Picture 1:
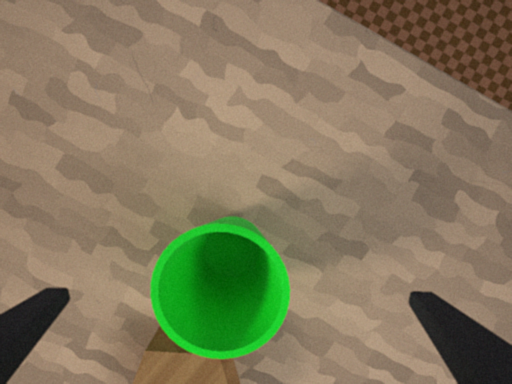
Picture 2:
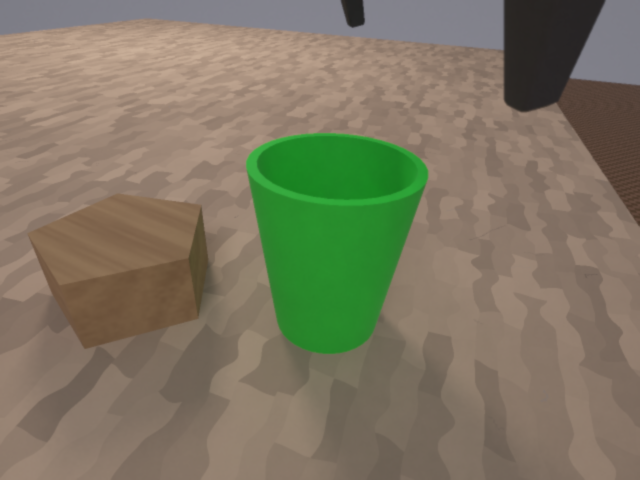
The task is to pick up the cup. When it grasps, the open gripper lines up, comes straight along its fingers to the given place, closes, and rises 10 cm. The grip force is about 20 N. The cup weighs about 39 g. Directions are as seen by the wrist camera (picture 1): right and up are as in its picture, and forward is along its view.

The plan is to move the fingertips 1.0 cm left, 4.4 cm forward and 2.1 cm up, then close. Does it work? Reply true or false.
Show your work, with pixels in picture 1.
Open fingertips: (104, 216) and (339, 219)
Their height above the table: 6.1 cm
Way in: clear.
The fingers overlap it by 1.0 cm from their tips.
They meet a corner or a slope.
That's too steep for friction to hold.
Answer: false

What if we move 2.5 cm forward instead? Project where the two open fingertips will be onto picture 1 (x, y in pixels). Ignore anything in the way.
(106, 273) and (378, 276)

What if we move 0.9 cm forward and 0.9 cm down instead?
(85, 311) and (396, 314)
